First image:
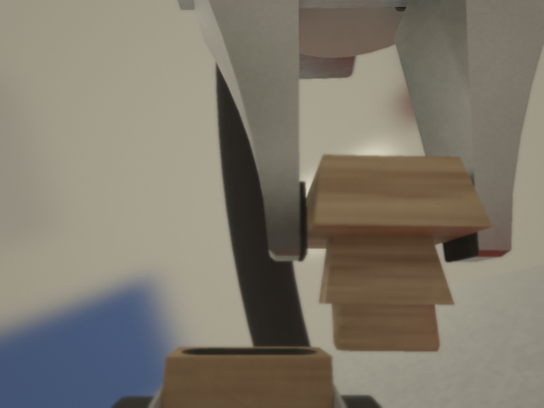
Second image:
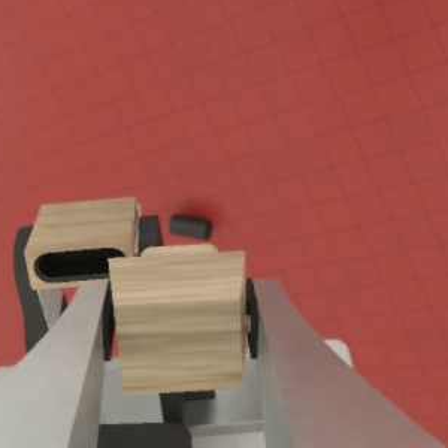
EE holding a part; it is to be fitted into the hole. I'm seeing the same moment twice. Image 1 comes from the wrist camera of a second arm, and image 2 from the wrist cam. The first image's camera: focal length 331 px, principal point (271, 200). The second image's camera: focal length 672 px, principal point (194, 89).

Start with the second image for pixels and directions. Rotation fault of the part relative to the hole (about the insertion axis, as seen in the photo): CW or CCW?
CW

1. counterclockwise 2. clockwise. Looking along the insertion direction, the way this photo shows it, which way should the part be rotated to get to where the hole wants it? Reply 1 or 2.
1

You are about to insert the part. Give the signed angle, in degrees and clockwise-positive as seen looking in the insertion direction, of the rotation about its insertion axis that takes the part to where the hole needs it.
-2°

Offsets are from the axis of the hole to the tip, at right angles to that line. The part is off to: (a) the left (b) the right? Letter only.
b

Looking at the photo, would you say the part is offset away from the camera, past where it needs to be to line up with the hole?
No

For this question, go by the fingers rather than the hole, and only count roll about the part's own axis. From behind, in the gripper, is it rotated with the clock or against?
against
